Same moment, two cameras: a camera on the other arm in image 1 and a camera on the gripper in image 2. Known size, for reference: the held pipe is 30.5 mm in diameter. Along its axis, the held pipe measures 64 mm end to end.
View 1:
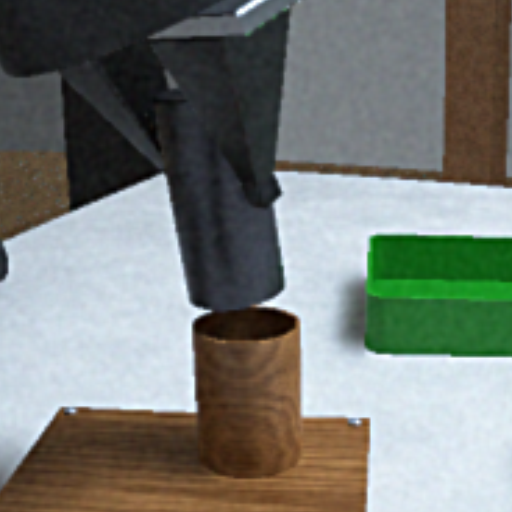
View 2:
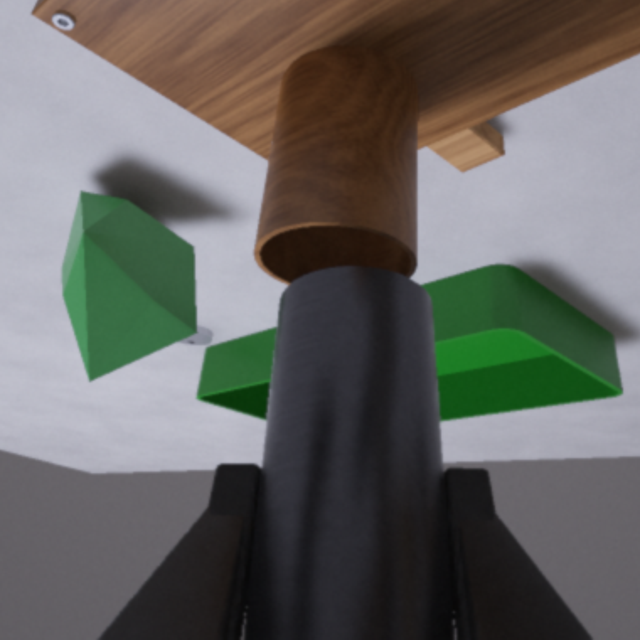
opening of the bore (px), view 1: [246, 323]
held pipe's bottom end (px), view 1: [236, 290]
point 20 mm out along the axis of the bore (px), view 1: [244, 261]
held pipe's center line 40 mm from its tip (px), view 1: [216, 167]
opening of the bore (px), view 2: [335, 262]
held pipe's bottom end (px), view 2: [355, 308]
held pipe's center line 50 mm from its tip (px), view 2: [349, 609]
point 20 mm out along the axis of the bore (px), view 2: [327, 358]
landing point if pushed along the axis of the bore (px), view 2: [358, 264]
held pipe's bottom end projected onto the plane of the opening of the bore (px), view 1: [237, 319]
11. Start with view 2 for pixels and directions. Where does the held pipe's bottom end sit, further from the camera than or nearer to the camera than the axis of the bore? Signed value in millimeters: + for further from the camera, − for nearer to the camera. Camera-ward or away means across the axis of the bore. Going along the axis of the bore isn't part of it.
0
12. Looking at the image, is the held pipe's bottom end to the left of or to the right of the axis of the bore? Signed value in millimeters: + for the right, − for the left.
5
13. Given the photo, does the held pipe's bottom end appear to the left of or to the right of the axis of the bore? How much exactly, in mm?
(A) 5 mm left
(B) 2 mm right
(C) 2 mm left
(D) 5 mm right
D
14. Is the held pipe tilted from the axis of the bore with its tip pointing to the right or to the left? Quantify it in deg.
left, 2 degrees
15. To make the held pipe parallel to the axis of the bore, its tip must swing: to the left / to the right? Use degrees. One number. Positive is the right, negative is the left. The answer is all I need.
2
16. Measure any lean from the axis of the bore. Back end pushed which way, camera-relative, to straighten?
Away from the camera.
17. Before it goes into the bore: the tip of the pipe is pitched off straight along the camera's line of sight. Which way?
Away from the lens
